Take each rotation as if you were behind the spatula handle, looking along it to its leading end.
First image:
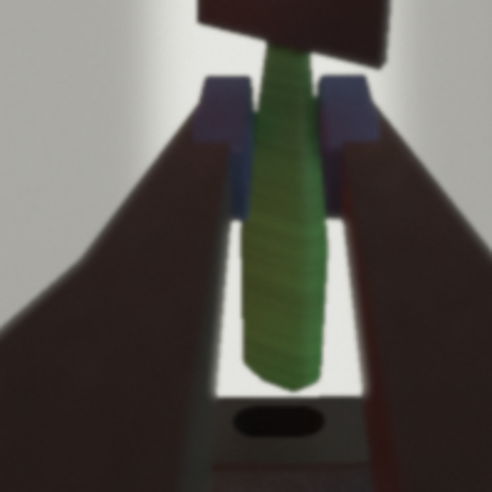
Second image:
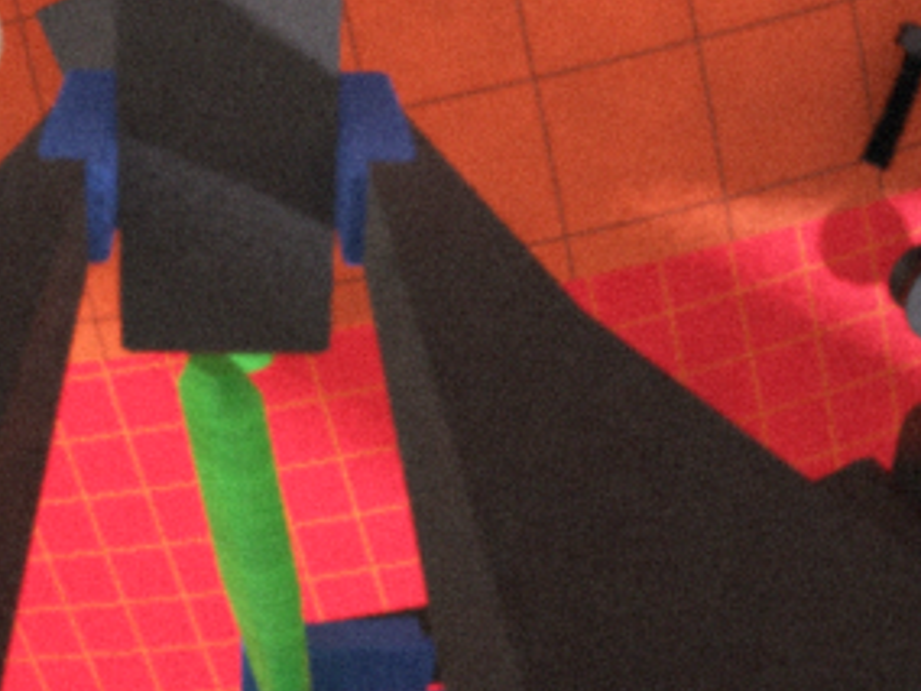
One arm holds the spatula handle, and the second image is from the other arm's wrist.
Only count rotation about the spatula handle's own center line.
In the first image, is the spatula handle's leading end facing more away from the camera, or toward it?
away

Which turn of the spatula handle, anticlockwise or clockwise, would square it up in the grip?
anticlockwise

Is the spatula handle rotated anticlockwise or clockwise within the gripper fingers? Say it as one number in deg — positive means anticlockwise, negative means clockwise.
-27
